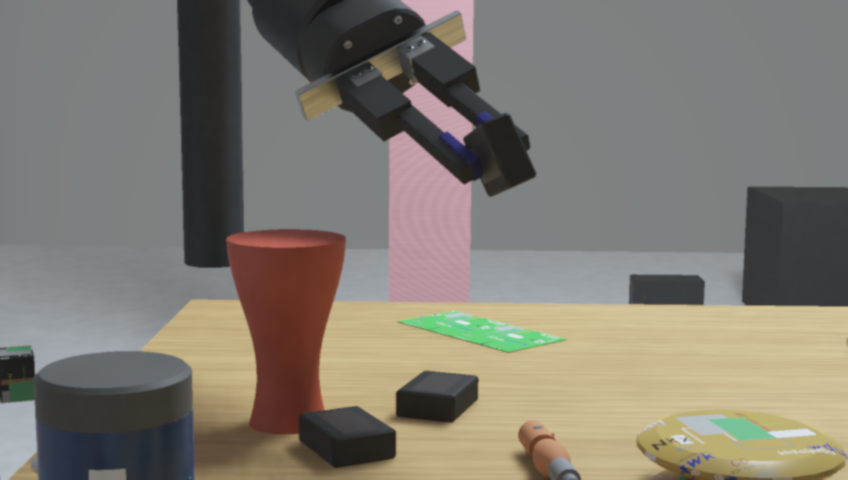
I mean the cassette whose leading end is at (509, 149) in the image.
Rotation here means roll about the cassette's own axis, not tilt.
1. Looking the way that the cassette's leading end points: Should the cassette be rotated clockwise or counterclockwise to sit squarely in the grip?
clockwise
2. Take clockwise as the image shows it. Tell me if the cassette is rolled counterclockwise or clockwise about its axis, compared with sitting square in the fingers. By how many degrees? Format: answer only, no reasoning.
4.6 deg clockwise
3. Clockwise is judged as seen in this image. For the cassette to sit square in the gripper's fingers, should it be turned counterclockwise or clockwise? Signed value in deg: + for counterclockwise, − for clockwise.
+4.6
